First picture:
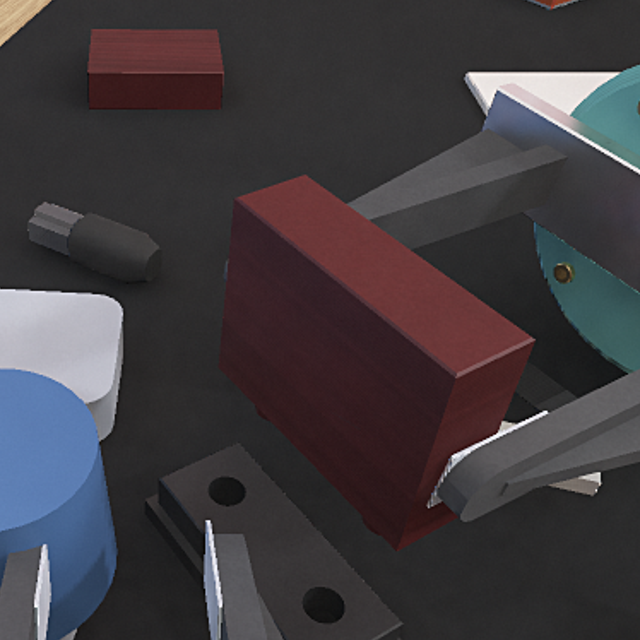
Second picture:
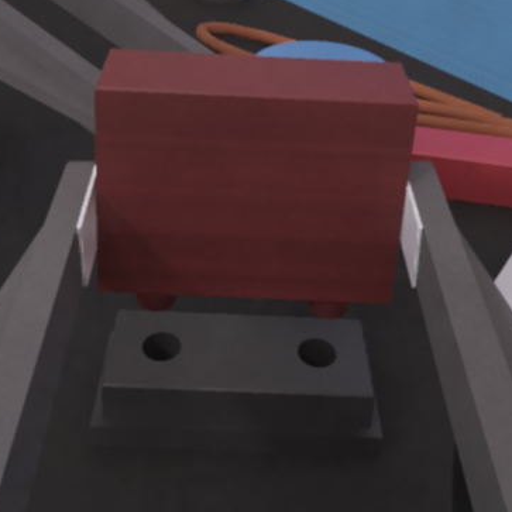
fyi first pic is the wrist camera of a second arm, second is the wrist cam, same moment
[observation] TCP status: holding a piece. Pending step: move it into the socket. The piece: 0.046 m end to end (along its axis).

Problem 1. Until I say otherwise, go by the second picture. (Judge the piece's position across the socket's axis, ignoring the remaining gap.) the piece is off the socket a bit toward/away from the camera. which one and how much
toward, 9 mm
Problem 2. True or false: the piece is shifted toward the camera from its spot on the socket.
True
